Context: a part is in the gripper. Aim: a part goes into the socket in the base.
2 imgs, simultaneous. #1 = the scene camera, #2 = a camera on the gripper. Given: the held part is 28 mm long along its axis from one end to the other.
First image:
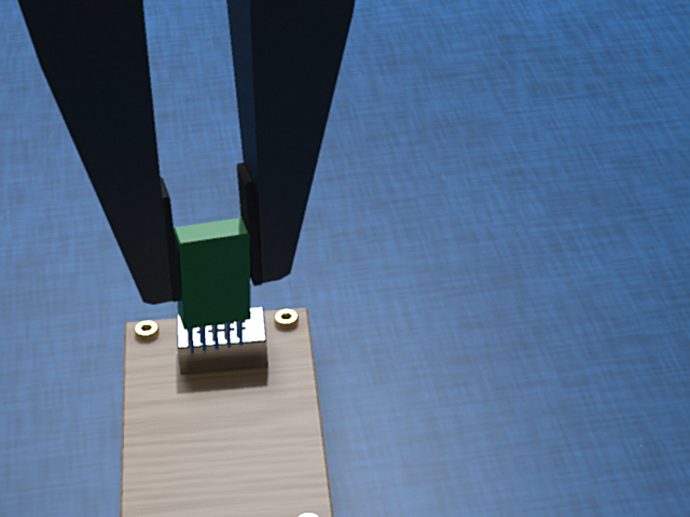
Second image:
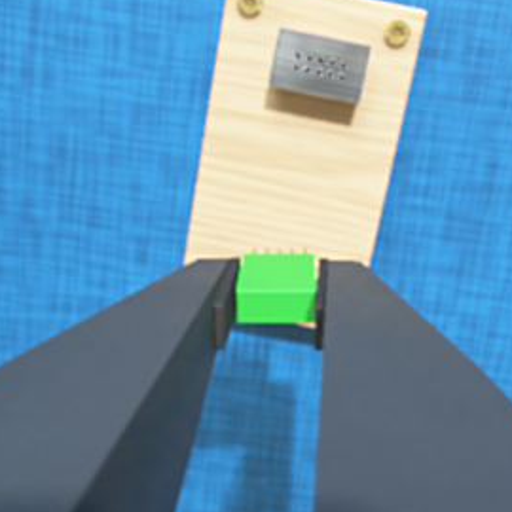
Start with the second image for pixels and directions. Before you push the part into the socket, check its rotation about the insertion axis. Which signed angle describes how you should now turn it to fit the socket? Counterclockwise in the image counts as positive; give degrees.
-11°
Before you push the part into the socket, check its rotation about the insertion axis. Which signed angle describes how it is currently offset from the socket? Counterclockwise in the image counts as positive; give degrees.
+11°
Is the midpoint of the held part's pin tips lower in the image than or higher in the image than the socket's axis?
lower
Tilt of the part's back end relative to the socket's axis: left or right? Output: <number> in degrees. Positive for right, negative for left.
3
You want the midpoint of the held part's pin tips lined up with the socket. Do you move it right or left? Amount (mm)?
8 mm right
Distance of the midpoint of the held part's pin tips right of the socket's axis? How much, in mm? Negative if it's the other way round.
-8
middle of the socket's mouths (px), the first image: (221, 326)
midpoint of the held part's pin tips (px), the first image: (215, 344)
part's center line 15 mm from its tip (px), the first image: (213, 285)
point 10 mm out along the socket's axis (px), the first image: (217, 292)
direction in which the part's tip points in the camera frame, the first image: [-0.02, 0.81, 0.58]
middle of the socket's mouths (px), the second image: (319, 66)
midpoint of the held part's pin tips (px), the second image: (279, 256)
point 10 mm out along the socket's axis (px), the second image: (318, 71)
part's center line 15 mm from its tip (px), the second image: (278, 281)
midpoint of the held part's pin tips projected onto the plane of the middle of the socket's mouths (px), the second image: (287, 224)
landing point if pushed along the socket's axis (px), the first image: (224, 433)
